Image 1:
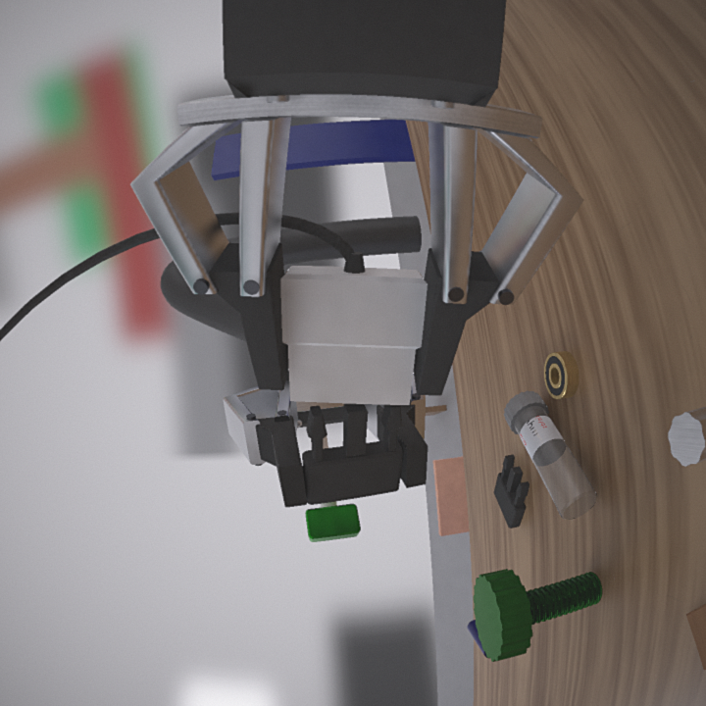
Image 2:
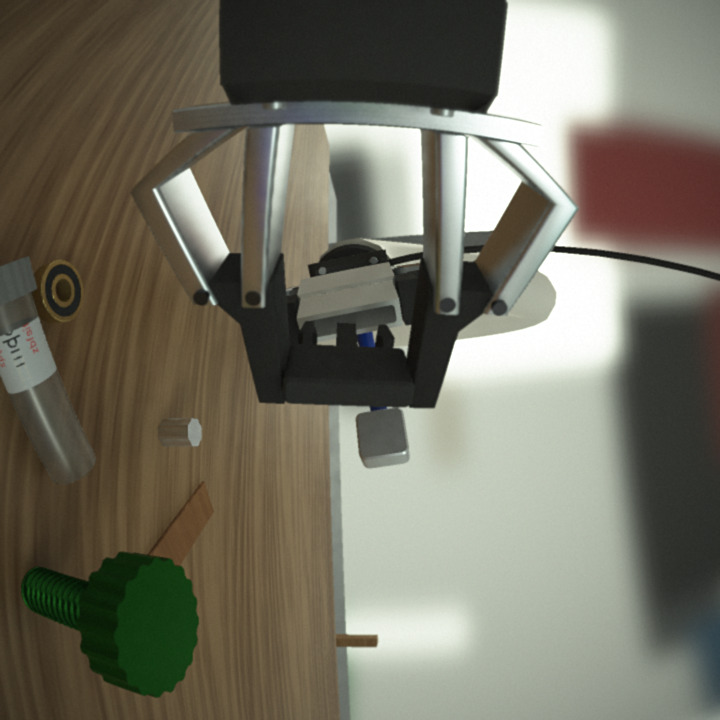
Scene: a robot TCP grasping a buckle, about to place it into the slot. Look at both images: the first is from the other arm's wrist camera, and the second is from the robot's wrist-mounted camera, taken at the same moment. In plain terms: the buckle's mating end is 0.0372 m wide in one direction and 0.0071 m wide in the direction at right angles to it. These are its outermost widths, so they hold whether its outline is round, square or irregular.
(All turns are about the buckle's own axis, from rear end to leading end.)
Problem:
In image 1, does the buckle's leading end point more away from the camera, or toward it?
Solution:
toward

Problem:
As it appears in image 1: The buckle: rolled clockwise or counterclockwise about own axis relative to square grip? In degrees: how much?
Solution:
counterclockwise, 2°

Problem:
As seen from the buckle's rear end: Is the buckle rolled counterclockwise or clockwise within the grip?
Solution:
clockwise
